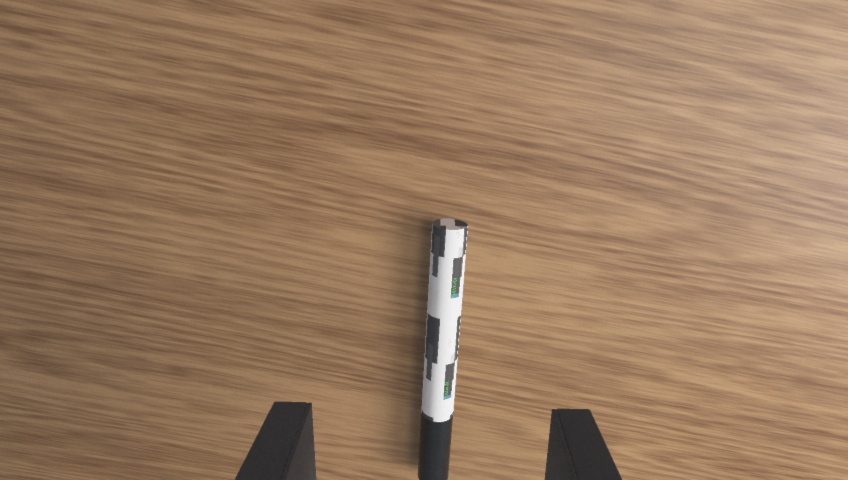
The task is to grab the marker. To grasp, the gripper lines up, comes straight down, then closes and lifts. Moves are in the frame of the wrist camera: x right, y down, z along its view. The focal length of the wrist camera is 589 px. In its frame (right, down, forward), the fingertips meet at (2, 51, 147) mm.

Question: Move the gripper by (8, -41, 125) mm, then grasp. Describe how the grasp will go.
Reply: It's held firmly, and lifts cleanly.

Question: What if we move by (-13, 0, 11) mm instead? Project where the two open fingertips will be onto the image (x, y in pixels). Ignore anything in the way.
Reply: (274, 428) and (490, 433)
